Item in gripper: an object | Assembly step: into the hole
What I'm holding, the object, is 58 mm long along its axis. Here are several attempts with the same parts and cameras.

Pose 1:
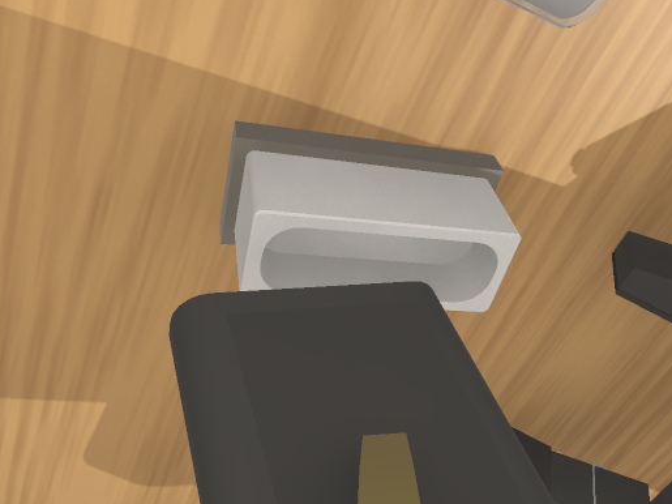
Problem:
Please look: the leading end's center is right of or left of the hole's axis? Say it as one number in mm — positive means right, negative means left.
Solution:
-14.5

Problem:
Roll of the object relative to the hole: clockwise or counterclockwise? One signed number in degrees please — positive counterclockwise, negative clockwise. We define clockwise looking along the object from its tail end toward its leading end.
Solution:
1

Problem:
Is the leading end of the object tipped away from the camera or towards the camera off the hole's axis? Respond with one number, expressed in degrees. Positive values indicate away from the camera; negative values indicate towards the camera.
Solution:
-5

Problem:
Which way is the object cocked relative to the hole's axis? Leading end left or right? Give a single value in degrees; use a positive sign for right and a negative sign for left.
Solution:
-7

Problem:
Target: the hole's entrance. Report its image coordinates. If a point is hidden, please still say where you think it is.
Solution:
(384, 267)

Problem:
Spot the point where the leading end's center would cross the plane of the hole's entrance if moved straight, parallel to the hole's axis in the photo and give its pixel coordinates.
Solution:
(299, 259)

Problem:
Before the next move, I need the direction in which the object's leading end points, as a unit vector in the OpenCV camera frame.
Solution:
[-0.34, -0.66, 0.67]

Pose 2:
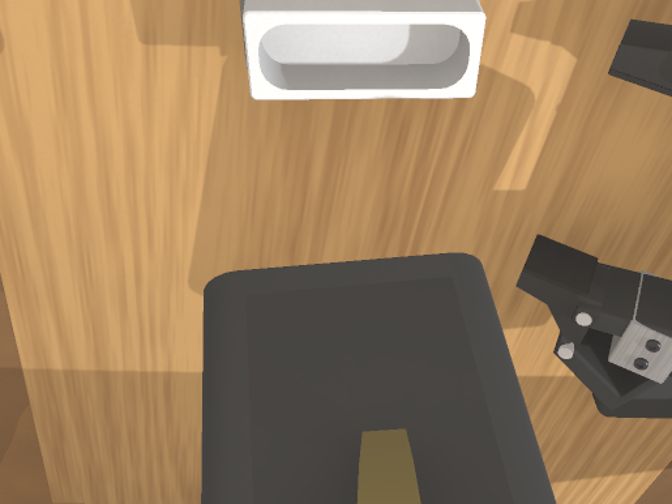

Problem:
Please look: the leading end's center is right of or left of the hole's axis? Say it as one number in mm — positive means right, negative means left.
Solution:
-8.0

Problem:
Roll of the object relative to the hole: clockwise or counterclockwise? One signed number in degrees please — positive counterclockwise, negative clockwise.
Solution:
0

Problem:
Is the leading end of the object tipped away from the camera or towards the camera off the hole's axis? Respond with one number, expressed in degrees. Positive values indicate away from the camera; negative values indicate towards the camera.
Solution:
-8

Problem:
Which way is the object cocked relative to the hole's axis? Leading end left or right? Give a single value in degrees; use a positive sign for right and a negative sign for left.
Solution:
-3

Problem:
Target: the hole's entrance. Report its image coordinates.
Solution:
(365, 58)

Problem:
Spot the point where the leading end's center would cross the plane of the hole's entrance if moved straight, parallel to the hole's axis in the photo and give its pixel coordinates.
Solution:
(332, 93)

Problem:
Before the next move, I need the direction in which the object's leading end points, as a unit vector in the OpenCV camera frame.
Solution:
[-0.15, -0.77, 0.62]

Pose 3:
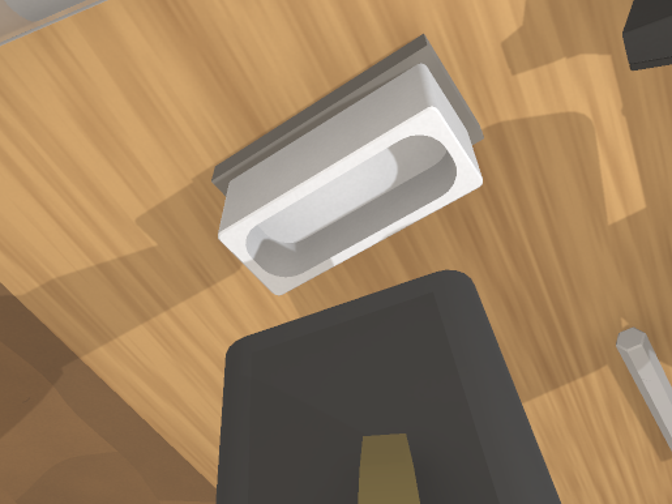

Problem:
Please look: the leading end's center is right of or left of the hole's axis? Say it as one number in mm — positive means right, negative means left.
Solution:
0.0

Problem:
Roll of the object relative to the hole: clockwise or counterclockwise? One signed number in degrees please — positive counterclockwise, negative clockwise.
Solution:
-15

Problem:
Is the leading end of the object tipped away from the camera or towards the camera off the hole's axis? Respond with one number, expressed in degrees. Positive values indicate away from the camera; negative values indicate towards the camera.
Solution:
2

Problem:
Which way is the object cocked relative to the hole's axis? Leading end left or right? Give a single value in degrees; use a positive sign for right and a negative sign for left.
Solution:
-4

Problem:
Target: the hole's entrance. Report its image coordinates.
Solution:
(348, 210)

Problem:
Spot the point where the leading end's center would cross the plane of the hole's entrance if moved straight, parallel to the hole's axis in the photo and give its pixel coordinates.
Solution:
(349, 233)

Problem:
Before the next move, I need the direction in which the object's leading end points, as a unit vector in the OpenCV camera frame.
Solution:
[-0.14, -0.59, 0.80]
